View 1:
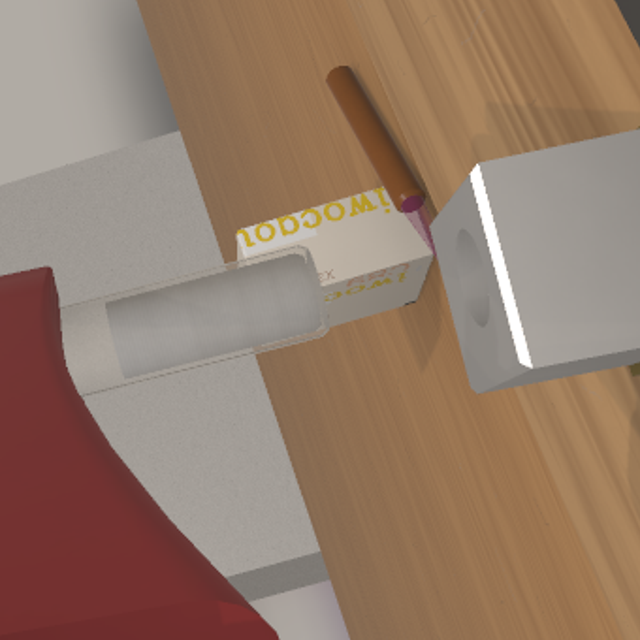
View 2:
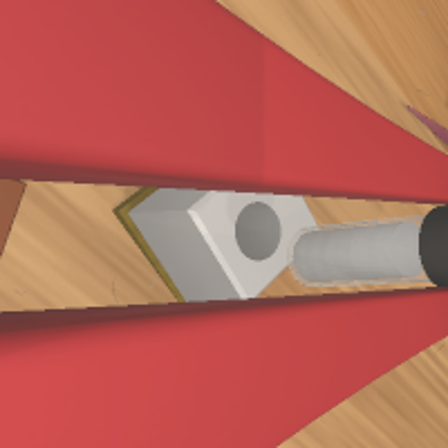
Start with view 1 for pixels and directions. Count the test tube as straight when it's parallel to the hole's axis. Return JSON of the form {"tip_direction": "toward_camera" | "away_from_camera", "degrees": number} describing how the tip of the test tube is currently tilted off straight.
{"tip_direction": "toward_camera", "degrees": 1.9}

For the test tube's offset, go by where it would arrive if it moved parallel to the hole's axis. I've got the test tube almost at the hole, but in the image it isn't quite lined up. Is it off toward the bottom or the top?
top

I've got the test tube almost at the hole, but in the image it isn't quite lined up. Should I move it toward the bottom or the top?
bottom

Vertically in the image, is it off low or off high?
High

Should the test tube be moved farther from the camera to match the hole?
Yes

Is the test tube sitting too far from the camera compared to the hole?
No

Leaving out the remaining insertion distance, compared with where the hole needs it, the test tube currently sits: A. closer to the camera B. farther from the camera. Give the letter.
A

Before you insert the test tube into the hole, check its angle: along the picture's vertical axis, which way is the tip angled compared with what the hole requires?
Up
